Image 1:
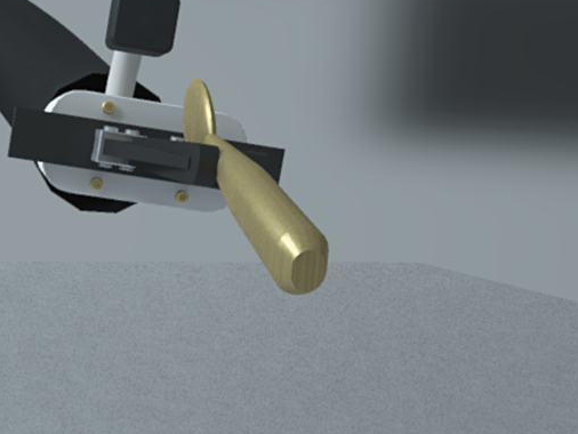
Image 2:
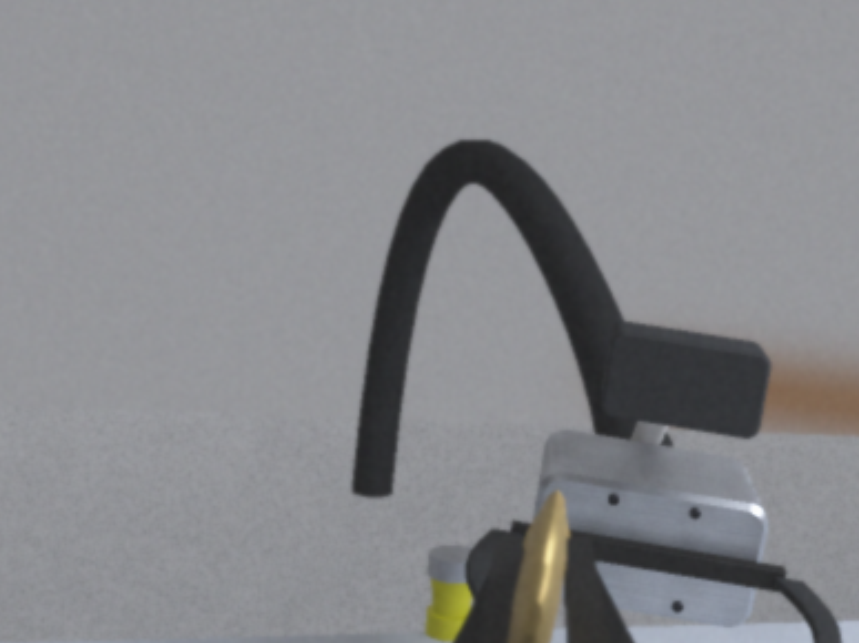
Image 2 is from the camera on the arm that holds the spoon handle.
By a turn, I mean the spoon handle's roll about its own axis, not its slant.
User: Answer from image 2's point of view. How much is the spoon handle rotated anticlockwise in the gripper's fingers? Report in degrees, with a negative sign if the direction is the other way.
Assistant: -11
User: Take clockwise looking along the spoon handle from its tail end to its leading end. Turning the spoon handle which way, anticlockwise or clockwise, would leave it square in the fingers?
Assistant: anticlockwise
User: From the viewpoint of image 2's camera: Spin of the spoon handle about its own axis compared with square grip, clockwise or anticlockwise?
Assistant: clockwise
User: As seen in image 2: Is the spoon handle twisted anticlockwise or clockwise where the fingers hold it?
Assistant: clockwise
